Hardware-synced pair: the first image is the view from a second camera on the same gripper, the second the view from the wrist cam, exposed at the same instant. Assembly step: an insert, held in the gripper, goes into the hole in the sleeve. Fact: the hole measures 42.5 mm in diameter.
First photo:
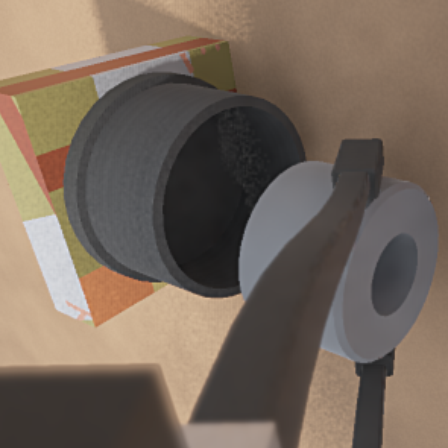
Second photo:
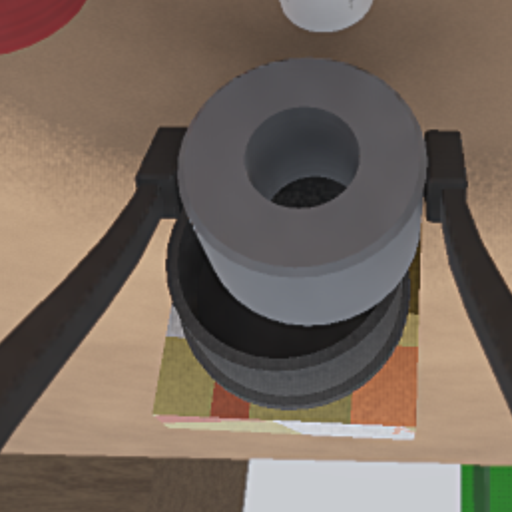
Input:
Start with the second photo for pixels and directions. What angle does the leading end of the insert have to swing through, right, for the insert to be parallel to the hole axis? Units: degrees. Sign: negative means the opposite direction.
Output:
0
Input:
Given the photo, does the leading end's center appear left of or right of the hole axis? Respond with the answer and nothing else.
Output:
Right
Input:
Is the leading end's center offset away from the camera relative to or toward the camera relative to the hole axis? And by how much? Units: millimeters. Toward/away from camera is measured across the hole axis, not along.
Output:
Toward, 2.8 mm
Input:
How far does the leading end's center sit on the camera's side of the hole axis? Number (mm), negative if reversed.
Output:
2.8
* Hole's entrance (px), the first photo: x=240, y=199
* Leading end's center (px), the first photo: x=302, y=246
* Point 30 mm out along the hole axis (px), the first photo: x=346, y=229
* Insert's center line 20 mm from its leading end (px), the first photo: x=377, y=269
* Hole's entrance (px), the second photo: x=285, y=251
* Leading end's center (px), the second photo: x=313, y=220
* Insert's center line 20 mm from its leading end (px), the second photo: x=304, y=169
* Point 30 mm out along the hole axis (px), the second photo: x=267, y=184
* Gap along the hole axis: 18.0 mm
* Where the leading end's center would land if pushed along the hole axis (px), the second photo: x=319, y=257
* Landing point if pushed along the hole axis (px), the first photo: x=243, y=227
